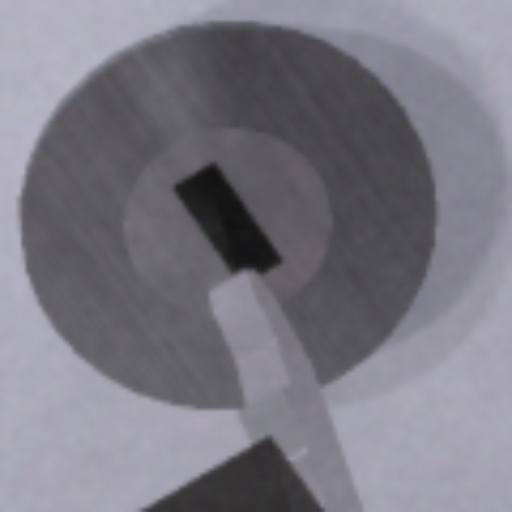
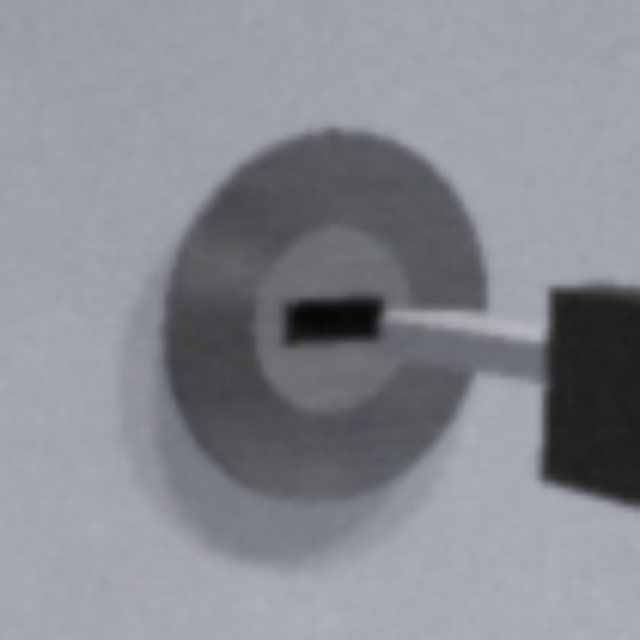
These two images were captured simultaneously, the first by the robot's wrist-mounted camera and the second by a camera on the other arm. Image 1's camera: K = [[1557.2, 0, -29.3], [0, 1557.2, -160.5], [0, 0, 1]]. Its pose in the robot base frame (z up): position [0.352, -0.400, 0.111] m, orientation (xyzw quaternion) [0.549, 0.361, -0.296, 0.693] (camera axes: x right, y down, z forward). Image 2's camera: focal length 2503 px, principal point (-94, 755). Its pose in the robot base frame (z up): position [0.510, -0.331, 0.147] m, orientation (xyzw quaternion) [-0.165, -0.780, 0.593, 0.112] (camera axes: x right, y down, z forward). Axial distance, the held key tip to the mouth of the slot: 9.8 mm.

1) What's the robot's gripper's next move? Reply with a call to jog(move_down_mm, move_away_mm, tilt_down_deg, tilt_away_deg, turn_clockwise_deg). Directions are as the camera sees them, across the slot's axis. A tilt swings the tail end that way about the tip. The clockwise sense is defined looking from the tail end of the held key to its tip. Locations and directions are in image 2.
jog(0.2, 0.0, 0, 0, 0)
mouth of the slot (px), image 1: (228, 224)
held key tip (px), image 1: (248, 297)
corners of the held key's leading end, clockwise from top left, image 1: (219, 293), (255, 271), (277, 301), (240, 323)
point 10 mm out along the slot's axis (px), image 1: (251, 298)
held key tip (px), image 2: (405, 329)
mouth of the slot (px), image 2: (333, 320)
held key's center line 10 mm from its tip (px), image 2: (485, 342)
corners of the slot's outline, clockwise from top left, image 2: (283, 301), (384, 294), (382, 339), (282, 346)
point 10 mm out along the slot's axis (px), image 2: (406, 332)
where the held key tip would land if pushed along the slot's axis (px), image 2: (334, 318)
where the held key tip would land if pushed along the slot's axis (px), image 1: (225, 225)
